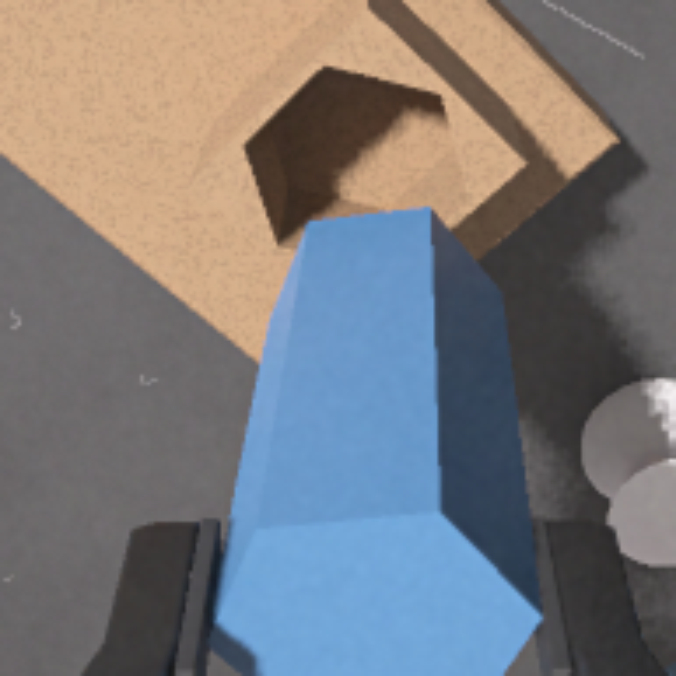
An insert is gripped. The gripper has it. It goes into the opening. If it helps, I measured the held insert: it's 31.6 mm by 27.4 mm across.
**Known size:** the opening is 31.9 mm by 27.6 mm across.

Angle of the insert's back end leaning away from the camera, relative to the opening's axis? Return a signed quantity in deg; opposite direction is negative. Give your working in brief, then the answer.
If it were straight, the insert would be seen about 29° from end-on
It's seen about 29° from end-on
Its back end leans 29 - 29 = 0°
So: 0
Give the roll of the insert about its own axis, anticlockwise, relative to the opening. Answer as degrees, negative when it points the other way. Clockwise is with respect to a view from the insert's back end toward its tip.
23
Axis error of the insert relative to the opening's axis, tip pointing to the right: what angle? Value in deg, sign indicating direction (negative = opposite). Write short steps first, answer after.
Tip at [384, 305]
50 mm back along its center line: [374, 555]
If it were straight, that would be at [386, 548]
The difference has a component of 11.7 px to the left
At about 10.12 px/mm, that's 11.7 / 10.12 = 1.2 mm
Its back end leans asin(1.2 / 50) = 1° that way, so its tip points to the right
So: 1
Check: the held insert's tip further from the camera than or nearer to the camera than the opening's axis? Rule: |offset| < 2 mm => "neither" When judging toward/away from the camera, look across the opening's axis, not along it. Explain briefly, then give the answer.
Tip at [384, 305], opening at [356, 172]
Gap along the axis ≈ 10.7 mm
Pushed straight in, it lands at [384, 269]
Its miss has a component of 97.1 px further from the camera
Scale that way ≈ 6.51 px/mm
Offset = 97.1 / 6.51 = 14.9 mm
So: Further
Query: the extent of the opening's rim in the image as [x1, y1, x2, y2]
[247, 68, 465, 269]
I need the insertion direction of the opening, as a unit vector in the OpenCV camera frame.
[0.01, -0.57, 0.82]
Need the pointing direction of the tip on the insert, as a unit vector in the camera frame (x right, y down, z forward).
[0.03, -0.58, 0.81]
